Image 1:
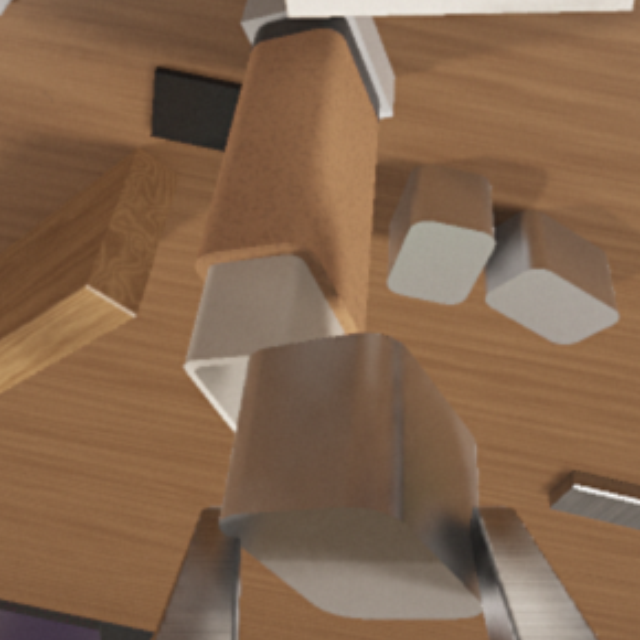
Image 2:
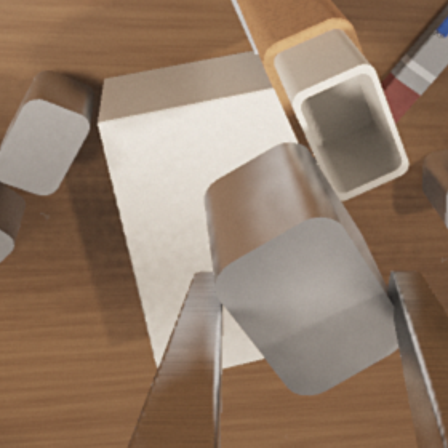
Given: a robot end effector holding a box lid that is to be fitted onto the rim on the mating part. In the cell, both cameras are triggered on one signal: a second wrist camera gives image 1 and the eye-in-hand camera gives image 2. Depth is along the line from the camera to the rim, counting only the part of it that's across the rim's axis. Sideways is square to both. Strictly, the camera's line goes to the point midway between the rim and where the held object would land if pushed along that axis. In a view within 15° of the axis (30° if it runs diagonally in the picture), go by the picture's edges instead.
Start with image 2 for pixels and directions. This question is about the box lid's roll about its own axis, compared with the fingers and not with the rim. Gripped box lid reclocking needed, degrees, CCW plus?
-29°
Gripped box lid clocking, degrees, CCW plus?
+29°
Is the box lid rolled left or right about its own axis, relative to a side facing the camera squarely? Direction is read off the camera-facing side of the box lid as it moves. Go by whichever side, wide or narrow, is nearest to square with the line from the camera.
left
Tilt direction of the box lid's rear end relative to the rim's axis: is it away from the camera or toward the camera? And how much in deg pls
1 deg toward
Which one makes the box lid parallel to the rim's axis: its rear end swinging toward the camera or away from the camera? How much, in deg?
1 deg away
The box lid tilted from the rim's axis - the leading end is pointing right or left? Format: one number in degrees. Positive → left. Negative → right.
0
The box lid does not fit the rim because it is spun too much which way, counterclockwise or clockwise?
counterclockwise
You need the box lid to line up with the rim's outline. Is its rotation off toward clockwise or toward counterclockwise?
It's off toward counterclockwise.
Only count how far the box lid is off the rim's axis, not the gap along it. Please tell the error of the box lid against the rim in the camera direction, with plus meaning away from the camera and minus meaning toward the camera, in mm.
+10.2 mm
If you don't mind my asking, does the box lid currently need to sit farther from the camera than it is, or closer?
closer
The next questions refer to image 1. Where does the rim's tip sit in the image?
(266, 406)
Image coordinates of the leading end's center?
(364, 403)
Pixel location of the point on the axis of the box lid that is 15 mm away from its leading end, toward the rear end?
(359, 495)
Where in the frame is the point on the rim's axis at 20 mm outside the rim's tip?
(249, 515)
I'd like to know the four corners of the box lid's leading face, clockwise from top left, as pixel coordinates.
(233, 351), (392, 325), (486, 452), (343, 465)
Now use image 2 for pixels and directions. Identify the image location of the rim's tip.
(352, 135)
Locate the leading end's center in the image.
(286, 222)
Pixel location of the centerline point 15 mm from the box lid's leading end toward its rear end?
(301, 270)
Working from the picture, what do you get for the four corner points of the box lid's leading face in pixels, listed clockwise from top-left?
(193, 192), (297, 131), (371, 250), (276, 304)
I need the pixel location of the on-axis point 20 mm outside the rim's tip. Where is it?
(384, 188)
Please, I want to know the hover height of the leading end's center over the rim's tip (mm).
6.3
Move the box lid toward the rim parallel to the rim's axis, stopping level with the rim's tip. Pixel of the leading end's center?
(280, 204)
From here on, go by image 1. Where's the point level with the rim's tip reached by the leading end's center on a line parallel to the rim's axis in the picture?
(366, 369)
